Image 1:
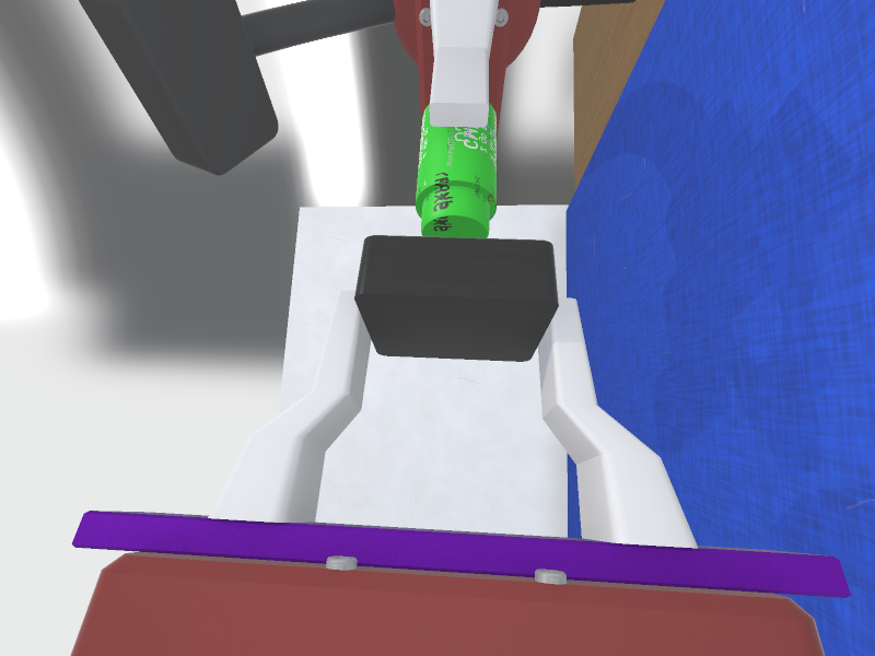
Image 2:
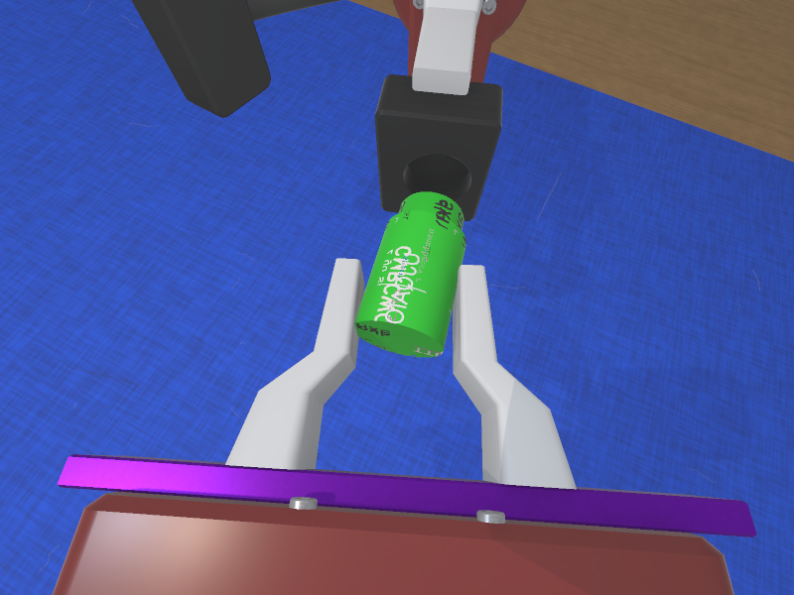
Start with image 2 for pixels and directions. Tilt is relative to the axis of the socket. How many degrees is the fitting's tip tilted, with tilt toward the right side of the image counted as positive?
6°
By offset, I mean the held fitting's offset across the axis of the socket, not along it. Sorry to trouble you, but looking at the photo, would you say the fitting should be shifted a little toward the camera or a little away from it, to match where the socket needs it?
away
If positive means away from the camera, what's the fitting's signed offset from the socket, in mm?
-2.9 mm
